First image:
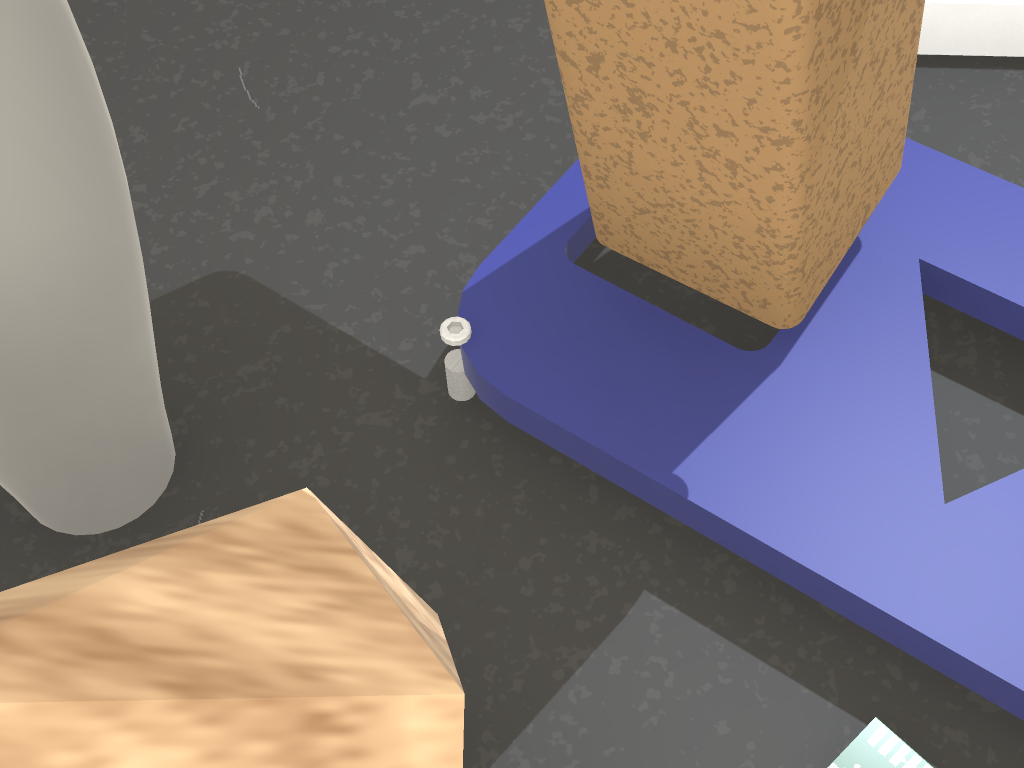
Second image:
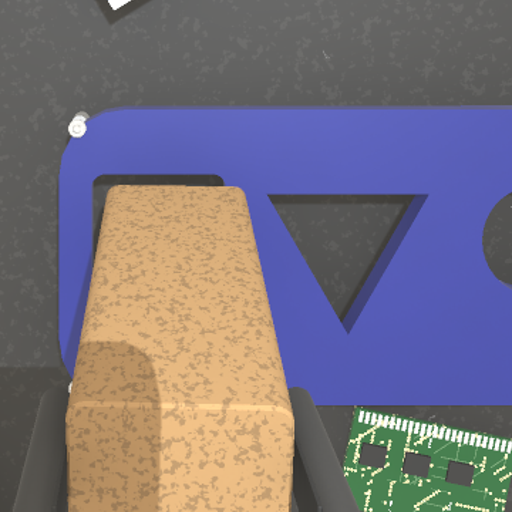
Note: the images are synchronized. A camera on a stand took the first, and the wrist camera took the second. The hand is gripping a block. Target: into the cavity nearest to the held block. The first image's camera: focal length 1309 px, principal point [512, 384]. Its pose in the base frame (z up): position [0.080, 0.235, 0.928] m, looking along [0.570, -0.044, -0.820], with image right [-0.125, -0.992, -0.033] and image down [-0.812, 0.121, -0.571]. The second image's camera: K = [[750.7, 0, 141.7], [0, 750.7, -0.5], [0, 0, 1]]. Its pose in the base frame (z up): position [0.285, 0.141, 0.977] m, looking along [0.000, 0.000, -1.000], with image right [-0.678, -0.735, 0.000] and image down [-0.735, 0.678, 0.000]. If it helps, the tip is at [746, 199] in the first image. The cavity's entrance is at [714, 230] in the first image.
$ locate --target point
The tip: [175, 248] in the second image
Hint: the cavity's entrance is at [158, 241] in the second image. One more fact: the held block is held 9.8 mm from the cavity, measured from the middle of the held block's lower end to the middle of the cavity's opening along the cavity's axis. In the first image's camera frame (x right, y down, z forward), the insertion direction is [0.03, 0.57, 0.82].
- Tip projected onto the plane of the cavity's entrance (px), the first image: [740, 238]
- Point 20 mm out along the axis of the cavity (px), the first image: [725, 149]
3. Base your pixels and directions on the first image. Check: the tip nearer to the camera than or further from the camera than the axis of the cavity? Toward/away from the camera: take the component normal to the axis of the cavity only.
Nearer
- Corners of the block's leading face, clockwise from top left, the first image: [707, 79], [903, 159], [790, 333], [592, 238]
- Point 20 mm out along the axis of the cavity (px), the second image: [160, 264]
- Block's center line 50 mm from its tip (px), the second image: [177, 366]
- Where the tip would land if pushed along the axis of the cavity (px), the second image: [174, 237]
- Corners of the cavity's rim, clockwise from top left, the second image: [91, 174], [225, 174], [225, 308], [91, 308]
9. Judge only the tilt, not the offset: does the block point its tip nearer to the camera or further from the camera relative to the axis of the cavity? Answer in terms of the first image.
Further
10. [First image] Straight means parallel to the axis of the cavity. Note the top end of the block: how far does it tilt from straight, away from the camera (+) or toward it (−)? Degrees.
-9.5°
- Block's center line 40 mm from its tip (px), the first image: [741, 39]
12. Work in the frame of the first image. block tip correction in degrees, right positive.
-6.5
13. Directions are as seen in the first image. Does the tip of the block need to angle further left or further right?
Further left
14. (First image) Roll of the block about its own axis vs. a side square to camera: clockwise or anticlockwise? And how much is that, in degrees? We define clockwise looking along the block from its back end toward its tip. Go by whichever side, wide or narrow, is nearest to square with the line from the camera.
Clockwise, 31.7°
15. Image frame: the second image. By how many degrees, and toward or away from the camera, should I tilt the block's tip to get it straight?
11.0 degrees, away from the camera.
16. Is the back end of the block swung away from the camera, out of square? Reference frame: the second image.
Yes
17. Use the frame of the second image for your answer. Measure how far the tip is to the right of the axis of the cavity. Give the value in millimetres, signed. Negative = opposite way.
4.7
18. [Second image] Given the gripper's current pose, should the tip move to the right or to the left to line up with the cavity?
Left
